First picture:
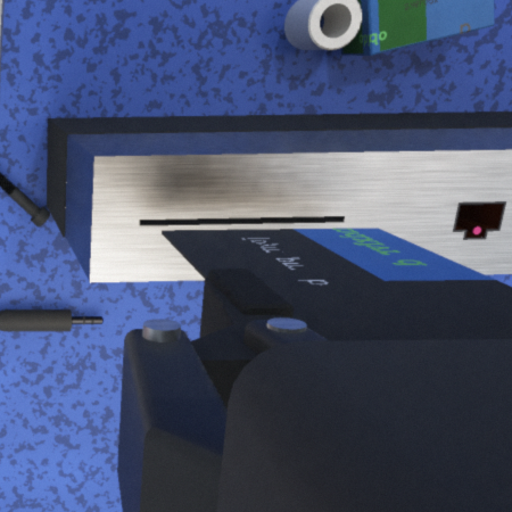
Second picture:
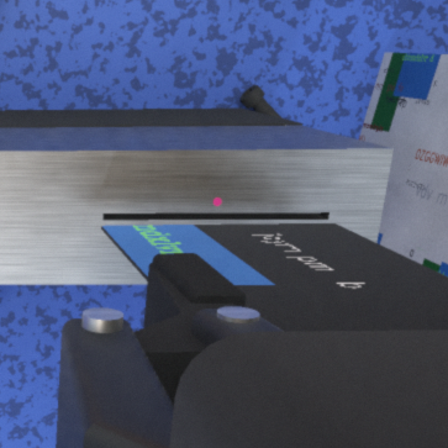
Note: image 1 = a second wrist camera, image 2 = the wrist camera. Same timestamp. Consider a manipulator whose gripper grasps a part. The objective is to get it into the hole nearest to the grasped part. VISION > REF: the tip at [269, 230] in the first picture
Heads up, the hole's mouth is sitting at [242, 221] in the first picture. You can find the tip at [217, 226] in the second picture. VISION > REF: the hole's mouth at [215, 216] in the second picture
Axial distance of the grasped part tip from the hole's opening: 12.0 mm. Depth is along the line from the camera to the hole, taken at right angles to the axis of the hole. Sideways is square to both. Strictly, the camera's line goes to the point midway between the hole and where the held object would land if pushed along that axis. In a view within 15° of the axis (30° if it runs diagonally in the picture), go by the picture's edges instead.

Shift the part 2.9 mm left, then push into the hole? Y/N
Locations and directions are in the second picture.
No. That move goes the wrong way. Tilt the part's back end 2° left, pivoting on its tip. Shift the part 2.9 mm right. Then push it straight in.
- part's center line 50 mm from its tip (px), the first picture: [352, 282]
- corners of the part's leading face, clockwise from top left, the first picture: [167, 230], [371, 227], [371, 231], [166, 233]
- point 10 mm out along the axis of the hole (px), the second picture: [227, 224]
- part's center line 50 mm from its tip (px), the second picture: [306, 286]
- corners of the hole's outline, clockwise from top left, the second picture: [106, 213], [326, 212], [325, 219], [105, 220]
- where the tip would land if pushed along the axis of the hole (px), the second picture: [203, 216]
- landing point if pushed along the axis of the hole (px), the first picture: [253, 221]
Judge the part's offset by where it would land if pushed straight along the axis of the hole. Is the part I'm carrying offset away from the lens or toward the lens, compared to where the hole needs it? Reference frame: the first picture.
It's offset away from the lens.
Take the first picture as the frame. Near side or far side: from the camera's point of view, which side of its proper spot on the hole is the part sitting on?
Far side
